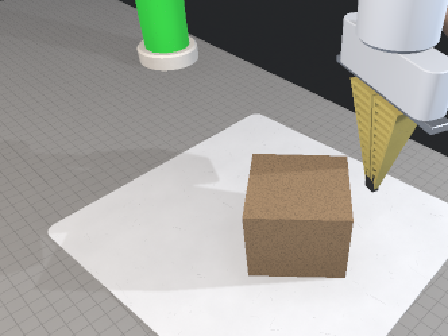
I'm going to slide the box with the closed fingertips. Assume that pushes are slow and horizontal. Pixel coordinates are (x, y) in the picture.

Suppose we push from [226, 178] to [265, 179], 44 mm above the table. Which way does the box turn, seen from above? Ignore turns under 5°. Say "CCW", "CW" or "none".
CW
